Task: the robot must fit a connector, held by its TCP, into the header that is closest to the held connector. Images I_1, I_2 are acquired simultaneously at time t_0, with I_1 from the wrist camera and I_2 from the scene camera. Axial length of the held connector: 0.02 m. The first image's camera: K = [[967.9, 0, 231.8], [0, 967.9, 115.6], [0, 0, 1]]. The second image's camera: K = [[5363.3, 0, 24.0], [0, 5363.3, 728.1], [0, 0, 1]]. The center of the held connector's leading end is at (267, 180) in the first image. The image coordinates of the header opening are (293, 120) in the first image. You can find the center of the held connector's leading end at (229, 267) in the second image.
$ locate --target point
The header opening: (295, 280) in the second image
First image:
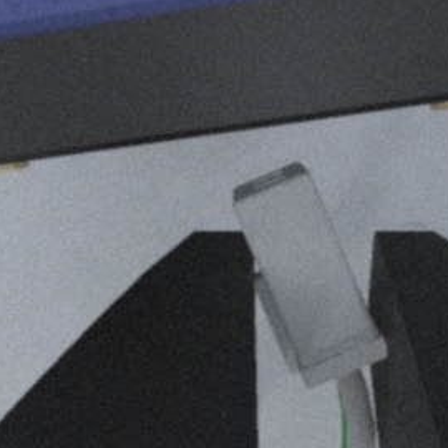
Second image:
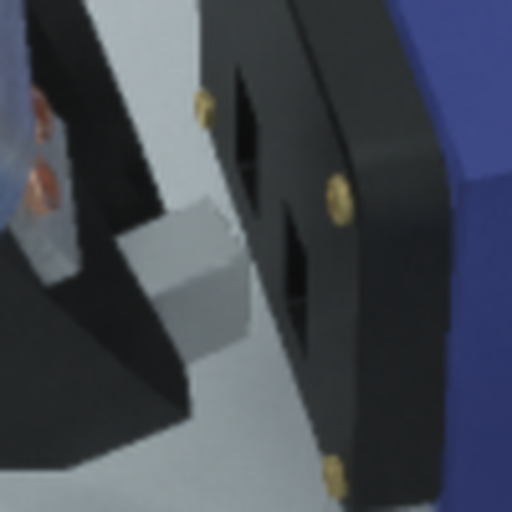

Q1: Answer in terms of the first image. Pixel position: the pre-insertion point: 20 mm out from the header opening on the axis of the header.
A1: (320, 306)

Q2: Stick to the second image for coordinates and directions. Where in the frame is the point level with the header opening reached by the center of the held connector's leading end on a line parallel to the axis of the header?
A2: (286, 255)

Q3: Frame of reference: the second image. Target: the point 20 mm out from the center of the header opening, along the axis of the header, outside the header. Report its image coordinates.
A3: (102, 317)

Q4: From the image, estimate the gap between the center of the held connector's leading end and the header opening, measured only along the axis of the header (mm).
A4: 6.0 mm

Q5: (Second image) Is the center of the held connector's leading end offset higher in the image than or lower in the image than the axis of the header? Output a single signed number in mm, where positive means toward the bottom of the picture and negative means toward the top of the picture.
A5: -2.6

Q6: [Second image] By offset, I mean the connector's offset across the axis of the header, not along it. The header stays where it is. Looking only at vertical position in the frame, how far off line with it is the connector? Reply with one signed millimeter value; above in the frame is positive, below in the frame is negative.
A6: +2.6 mm

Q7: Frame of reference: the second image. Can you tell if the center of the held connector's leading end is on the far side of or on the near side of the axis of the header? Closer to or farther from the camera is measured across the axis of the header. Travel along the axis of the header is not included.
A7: far side

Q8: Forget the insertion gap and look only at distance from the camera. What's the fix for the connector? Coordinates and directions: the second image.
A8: Move it toward the camera.

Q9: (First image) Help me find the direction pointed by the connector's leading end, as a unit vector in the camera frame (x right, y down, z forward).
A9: [-0.39, -0.92, -0.02]

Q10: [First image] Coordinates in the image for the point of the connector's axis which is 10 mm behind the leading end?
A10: (303, 265)

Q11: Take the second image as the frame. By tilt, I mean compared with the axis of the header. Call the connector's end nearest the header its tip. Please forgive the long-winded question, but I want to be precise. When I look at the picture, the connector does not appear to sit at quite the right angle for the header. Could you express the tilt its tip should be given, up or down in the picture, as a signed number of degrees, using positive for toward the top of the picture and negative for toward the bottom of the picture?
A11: -13°

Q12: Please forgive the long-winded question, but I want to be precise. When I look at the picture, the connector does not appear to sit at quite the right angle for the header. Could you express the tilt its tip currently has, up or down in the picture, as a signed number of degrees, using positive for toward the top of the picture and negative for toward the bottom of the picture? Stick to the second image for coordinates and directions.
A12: +13°

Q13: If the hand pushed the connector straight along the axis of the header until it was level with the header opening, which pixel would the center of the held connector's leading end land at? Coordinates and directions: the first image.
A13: (259, 124)

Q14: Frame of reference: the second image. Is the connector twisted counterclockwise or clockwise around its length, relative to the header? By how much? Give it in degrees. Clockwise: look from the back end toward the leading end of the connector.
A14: clockwise, 6 deg

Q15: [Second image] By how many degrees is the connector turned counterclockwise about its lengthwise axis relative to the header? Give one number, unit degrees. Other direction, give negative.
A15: -6

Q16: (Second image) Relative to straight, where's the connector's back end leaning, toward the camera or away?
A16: It's leaning toward the camera.

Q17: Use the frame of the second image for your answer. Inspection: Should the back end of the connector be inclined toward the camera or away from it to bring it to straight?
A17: The back end should be inclined 7° away from the camera.

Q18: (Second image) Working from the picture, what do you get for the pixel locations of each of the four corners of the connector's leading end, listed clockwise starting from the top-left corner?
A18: (207, 192), (249, 252), (249, 340), (209, 281)

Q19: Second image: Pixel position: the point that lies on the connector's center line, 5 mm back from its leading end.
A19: (185, 286)

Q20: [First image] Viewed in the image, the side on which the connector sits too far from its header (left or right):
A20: Left

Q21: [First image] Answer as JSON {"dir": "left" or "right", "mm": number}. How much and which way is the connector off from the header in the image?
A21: {"dir": "left", "mm": 3.6}

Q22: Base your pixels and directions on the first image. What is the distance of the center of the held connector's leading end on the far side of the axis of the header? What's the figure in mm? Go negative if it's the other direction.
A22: 0.5
